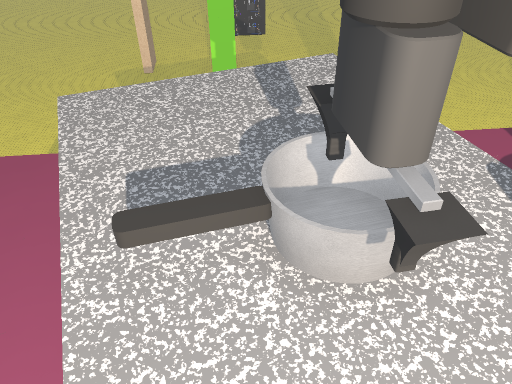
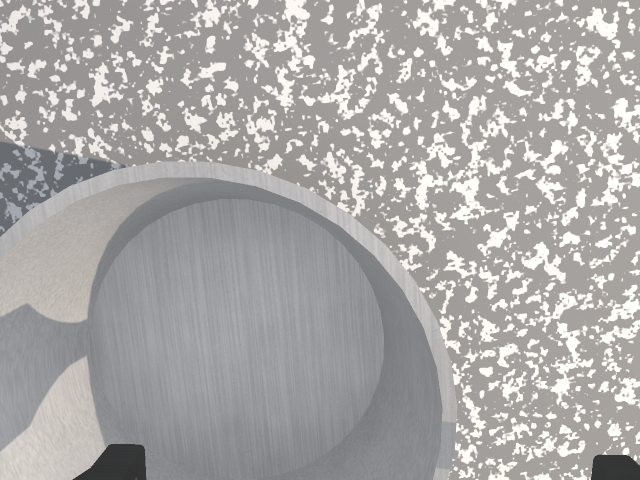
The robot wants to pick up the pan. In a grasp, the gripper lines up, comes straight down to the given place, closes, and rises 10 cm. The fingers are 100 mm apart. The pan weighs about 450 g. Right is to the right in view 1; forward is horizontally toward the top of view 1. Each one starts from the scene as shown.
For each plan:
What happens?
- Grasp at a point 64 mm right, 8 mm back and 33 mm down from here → A finger hits the pan on the way in.
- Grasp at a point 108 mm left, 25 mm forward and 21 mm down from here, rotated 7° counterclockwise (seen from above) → It swings in the fingers, since they grip too far from its center of mass.
